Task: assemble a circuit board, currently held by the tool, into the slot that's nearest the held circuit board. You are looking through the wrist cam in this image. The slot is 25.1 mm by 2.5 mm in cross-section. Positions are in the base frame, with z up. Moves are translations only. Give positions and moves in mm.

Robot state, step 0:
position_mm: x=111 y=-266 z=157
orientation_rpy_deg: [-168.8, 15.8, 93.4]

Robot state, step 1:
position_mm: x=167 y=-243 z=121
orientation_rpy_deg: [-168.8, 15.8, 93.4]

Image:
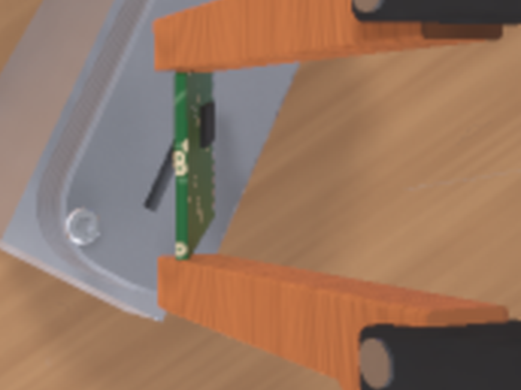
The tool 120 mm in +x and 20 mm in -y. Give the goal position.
x=287 y=-263 z=121

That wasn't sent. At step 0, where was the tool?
x=111 y=-266 z=157
